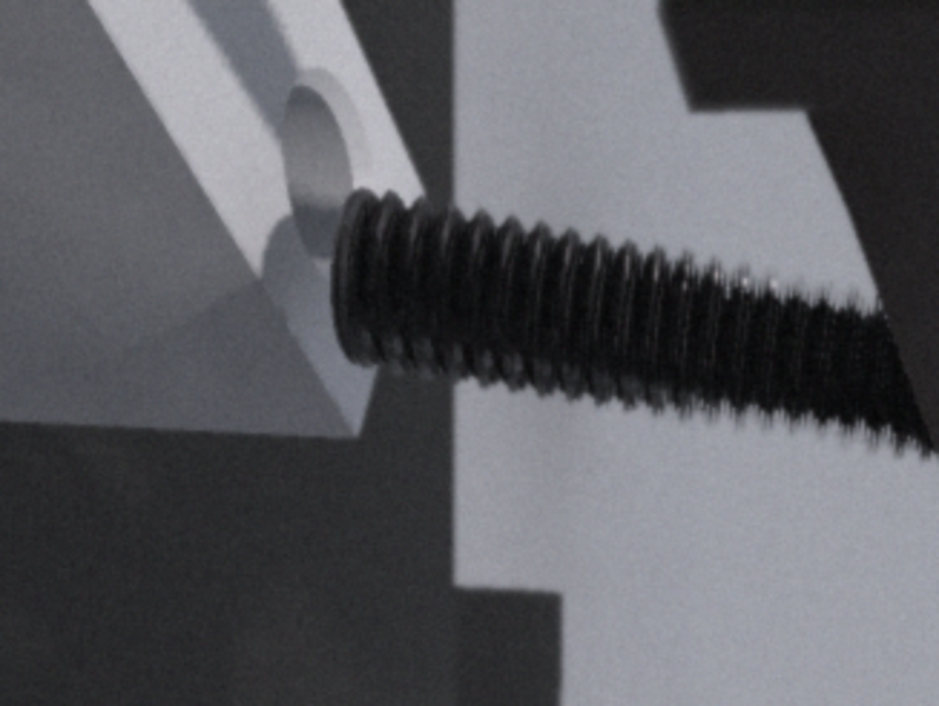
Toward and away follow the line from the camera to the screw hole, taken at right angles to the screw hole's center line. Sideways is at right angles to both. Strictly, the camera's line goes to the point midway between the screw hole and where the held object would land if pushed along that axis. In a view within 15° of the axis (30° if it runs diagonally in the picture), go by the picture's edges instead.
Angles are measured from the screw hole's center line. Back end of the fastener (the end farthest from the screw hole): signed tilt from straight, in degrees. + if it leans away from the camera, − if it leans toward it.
8°
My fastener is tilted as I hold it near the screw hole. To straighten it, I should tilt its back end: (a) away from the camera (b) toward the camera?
b
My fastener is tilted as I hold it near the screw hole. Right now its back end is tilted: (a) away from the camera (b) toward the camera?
a
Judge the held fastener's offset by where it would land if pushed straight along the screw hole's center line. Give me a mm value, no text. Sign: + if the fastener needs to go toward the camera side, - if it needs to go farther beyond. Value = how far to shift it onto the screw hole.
-17
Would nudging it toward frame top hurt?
No
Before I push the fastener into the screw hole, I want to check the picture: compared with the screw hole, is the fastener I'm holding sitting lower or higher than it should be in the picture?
lower
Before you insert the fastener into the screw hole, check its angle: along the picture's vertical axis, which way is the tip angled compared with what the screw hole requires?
Up
